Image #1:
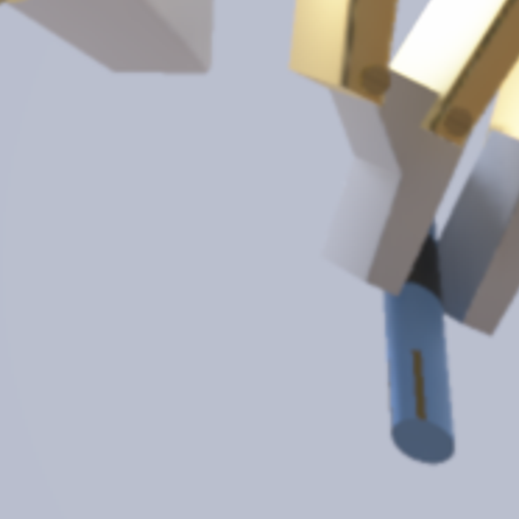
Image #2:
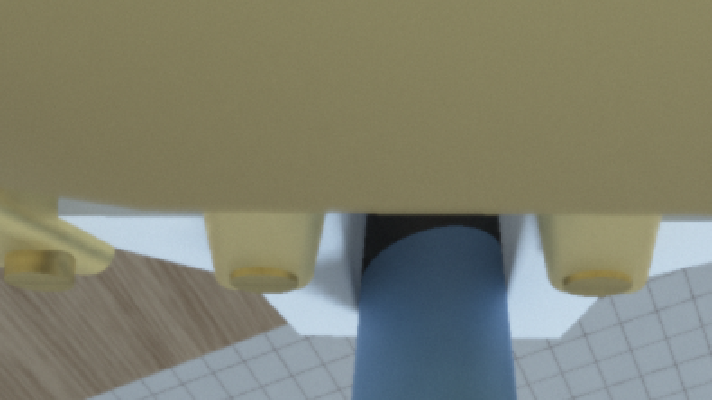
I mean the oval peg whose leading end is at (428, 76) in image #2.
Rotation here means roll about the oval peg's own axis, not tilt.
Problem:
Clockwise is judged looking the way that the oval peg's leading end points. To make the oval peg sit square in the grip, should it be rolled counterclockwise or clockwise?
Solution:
Clockwise
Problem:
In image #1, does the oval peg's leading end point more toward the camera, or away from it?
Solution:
Toward
